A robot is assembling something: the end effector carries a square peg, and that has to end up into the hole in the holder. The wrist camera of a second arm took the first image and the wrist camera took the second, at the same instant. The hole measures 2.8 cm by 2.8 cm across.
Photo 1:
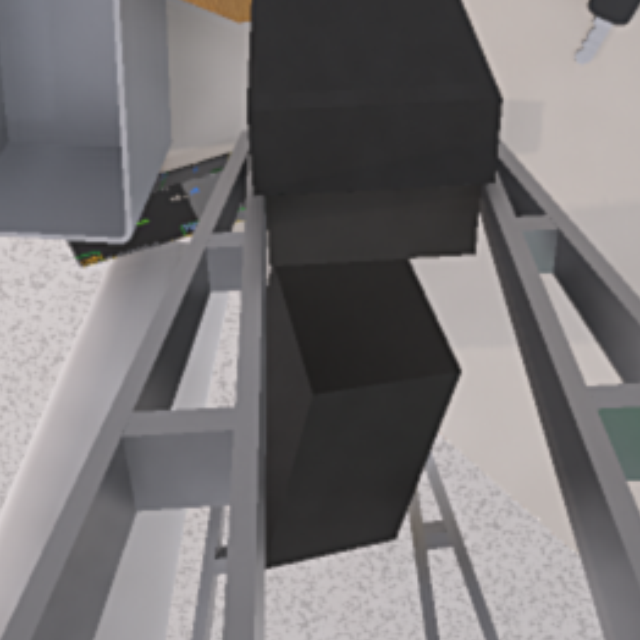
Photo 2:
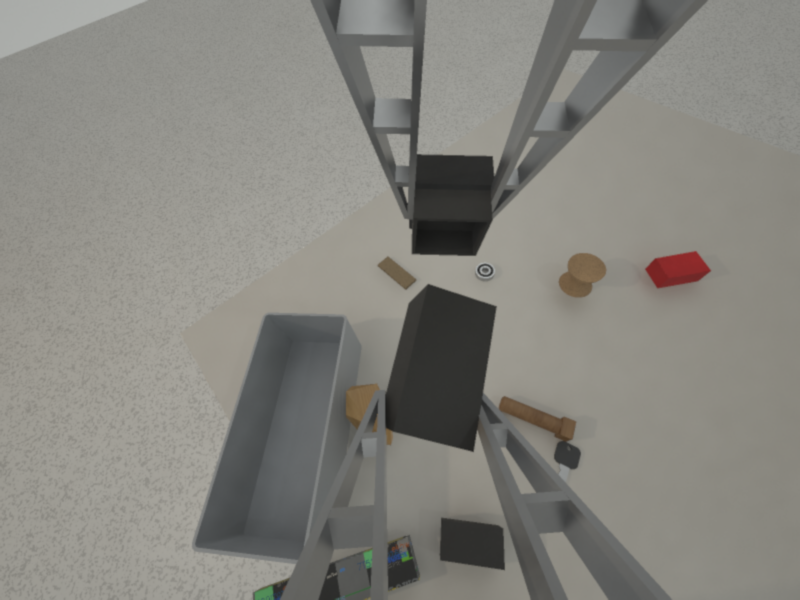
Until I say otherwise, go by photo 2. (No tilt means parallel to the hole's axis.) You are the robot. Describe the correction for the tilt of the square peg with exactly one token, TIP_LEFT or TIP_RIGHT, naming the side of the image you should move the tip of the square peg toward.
TIP_LEFT

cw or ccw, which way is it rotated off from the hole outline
cw

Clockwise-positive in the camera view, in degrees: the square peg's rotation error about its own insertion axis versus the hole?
14°

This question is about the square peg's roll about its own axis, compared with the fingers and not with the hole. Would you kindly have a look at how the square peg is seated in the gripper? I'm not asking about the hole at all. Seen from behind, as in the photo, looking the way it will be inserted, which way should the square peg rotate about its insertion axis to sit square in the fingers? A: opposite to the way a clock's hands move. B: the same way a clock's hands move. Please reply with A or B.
A

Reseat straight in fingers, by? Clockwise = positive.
-14°
